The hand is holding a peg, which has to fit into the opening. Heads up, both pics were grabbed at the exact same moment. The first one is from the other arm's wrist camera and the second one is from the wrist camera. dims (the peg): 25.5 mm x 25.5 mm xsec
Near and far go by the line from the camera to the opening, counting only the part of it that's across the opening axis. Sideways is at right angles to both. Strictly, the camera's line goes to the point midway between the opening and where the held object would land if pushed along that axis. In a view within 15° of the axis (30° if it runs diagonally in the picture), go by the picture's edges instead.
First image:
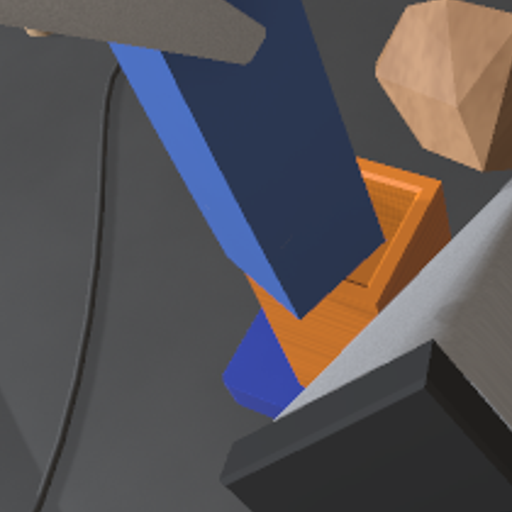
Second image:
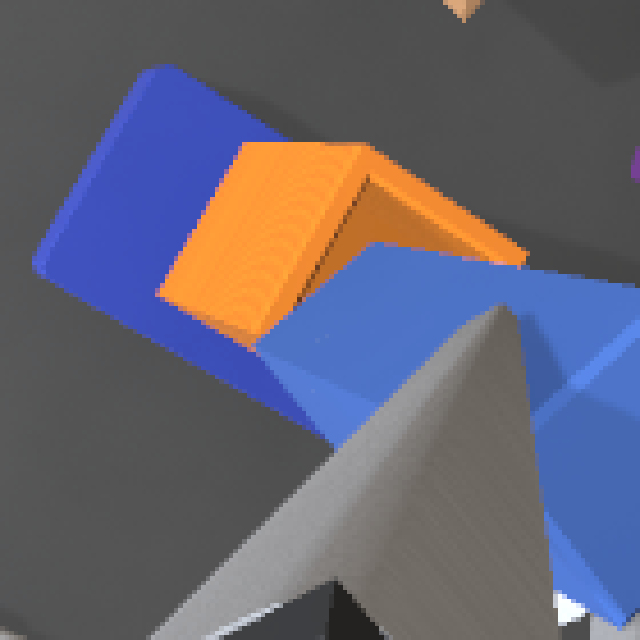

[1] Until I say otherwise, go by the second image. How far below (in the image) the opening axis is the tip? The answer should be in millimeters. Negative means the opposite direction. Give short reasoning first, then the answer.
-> Tip at (358, 353), opening at (396, 291)
Gap along the axis ≈ 2.7 mm
Pushed straight in, it lands at (352, 351)
Its miss has a component of 69.7 px toward the bottom of the picture
Scale that way ≈ 6.2 px/mm
Offset = 69.7 / 6.2 = 11.2 mm
So: 11.2
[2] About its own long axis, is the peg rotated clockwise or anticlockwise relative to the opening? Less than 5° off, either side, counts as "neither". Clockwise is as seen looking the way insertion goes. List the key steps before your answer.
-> Across its tip, its midline runs from (303, 400) to (412, 307)
Matched to the opening, that would run from (322, 416) to (394, 290)
So it's rolled about 20° clockwise
So: Clockwise
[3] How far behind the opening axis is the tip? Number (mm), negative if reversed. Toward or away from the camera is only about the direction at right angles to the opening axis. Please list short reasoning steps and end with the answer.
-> The second image: tip at (358, 353), opening at (396, 291)
The first image: tip at (306, 252), opening at (340, 219)
Let g be the gap along the axis, d the offset away from the second image's camera, and s the offset downward in the second image
s ≈ 11.3 mm
In the second image it looks -3.7 mm out along the axis: 0.4 g + 0.92 d - 0.05 s = -3.7
In the first image it looks -4.6 mm out along the axis: 0.61 g - 0.36 d - 0.7 s = -4.6
Solving: g = 2.7 mm, d = -4.6 mm
So: -4.6
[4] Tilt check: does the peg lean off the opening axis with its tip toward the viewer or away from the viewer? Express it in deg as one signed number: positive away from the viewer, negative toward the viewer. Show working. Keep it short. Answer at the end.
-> If it were straight, the peg would be seen about 23° from end-on
It's seen about 20° from end-on
Its rear end leans 23 - 20 = 3° toward the viewer, so its tip points away from the viewer
So: 3
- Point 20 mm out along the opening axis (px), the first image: (322, 163)
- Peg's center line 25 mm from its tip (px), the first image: (273, 182)
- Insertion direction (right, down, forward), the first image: [0.06, 0.60, 0.80]
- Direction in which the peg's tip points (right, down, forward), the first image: [0.11, 0.60, 0.79]
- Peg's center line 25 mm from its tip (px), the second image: (412, 374)
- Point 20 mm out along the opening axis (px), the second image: (448, 304)
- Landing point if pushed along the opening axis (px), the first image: (309, 258)
